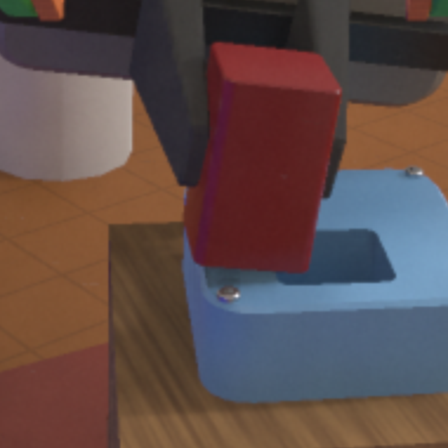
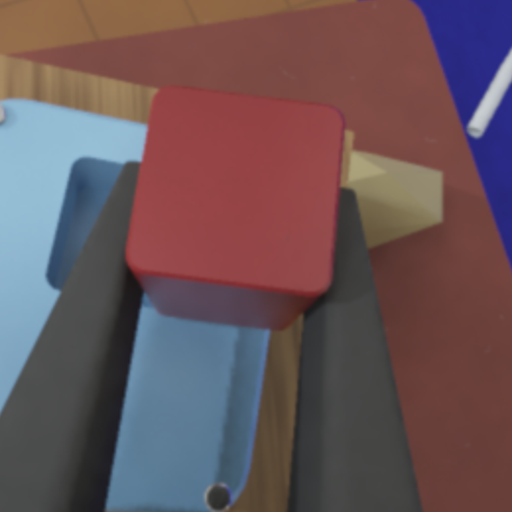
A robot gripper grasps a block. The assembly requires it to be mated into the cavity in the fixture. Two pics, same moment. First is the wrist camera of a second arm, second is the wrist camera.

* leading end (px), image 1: (243, 244)
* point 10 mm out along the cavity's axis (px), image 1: (331, 217)
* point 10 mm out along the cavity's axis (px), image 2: (129, 220)
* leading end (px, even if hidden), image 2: (229, 255)
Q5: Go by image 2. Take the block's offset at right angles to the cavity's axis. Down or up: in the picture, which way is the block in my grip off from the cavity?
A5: down
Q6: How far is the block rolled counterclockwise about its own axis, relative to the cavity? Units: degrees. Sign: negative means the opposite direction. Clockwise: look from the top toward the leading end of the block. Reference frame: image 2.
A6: 2
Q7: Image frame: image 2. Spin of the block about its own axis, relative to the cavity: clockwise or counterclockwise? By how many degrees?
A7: 2° counterclockwise
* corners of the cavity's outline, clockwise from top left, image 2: (74, 153), (208, 181), (184, 314), (41, 287)
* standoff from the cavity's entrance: 0.31 cm
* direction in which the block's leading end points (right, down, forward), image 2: [-0.01, 0.27, 0.96]
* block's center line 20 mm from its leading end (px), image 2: (232, 230)
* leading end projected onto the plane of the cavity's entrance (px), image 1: (243, 256)
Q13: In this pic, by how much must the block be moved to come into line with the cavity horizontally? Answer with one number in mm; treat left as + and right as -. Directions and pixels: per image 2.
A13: +19.8 mm
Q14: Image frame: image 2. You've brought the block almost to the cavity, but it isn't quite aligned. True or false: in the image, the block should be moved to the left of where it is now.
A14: True
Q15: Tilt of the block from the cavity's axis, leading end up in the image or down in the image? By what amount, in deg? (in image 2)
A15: 1° down
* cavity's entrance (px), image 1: (329, 256)
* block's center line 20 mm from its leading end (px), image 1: (257, 165)
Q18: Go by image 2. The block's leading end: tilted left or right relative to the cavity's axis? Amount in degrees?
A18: 8° right
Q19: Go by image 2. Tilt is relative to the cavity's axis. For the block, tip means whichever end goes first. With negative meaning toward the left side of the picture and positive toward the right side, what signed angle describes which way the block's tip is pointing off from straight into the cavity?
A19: +8°
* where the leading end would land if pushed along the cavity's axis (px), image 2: (227, 258)
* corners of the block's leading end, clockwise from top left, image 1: (183, 216), (287, 225), (307, 274), (195, 266)
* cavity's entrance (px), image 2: (128, 232)
